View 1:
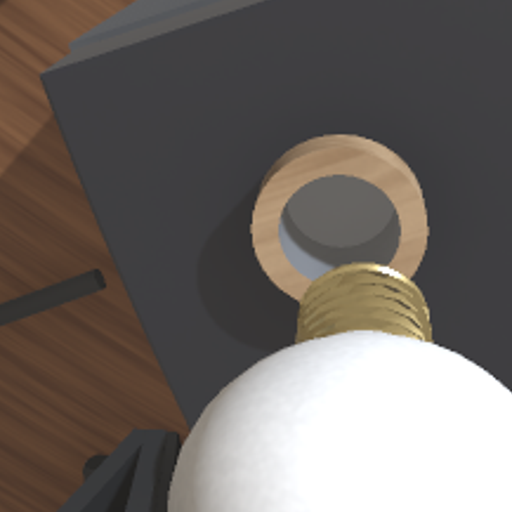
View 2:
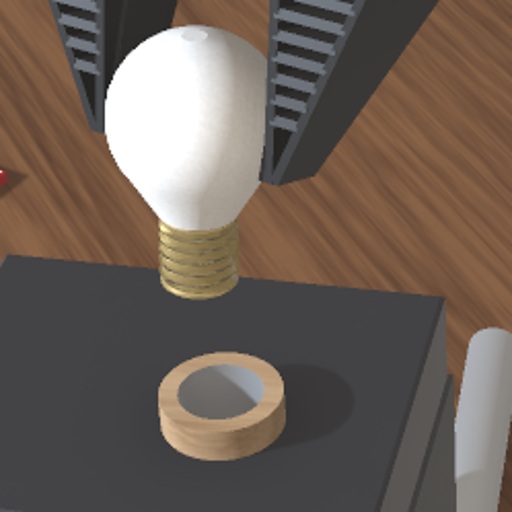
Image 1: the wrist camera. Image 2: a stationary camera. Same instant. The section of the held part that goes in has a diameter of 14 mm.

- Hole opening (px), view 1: [339, 232]
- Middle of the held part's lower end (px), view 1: [363, 315]
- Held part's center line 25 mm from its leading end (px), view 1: [364, 465]
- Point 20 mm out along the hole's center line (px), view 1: [337, 297]
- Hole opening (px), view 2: [220, 391]
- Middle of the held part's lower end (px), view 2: [199, 279]
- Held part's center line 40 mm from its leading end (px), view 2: [195, 73]
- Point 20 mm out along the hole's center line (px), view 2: [212, 301]
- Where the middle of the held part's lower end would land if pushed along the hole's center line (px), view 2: [209, 384]
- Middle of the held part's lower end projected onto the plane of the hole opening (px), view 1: [361, 236]
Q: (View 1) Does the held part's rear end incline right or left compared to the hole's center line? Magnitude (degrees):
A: 0°
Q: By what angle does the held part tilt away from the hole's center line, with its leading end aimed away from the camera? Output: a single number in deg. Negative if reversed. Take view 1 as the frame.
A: -6
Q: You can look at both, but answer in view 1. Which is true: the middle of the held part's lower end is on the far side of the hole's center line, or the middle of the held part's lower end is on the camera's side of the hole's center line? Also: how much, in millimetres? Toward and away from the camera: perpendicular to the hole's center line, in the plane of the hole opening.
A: Far side, 0.6 mm
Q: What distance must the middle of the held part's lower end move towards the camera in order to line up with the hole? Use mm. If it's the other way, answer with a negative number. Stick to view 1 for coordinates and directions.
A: 0.6
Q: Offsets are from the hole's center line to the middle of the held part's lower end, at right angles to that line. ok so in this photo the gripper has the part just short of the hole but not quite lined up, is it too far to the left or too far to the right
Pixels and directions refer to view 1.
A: too far to the right
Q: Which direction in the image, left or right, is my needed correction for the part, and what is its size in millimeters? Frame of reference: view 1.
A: Left, 2.8 mm
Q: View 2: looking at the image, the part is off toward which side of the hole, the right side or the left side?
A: the left side
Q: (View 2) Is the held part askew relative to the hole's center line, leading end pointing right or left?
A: Left
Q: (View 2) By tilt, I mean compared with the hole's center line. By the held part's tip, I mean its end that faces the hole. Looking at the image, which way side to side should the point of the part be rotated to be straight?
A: Right
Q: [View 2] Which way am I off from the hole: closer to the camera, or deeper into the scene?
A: Deeper into the scene.
